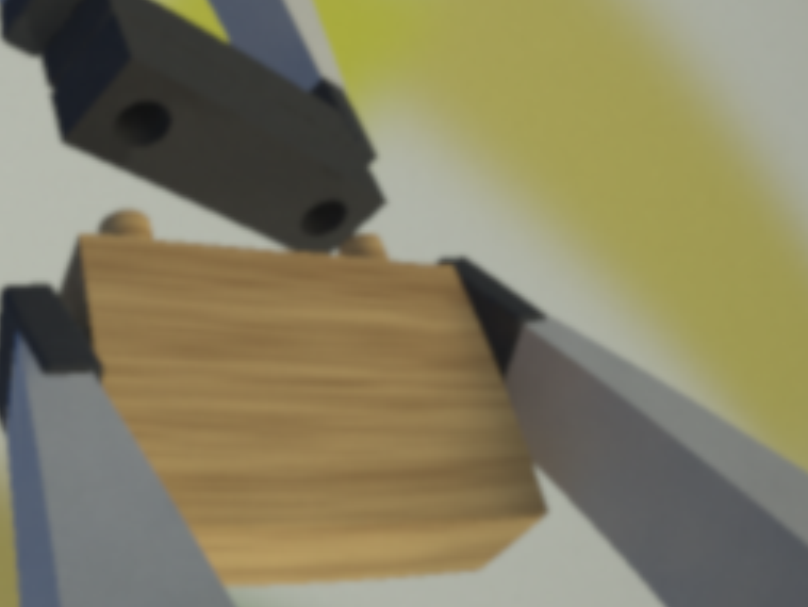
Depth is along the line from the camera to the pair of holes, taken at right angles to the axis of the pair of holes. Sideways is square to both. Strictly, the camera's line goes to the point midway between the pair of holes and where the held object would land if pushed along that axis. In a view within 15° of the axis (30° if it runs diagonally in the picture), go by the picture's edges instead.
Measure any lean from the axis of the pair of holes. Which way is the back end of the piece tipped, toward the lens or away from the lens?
Toward the lens

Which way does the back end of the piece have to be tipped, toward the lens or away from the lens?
Away from the lens

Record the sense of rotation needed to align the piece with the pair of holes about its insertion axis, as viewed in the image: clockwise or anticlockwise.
clockwise

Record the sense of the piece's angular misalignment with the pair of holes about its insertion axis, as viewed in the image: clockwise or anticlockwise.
anticlockwise

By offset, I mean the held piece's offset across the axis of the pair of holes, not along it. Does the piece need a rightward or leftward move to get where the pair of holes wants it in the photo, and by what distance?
Rightward, 3 mm

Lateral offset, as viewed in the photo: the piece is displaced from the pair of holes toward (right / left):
Left

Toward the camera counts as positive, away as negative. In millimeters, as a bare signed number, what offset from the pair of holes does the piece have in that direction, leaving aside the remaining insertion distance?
-6

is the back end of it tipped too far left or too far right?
left

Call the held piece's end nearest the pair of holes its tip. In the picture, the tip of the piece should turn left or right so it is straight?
left

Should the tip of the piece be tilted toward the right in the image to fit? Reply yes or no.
no
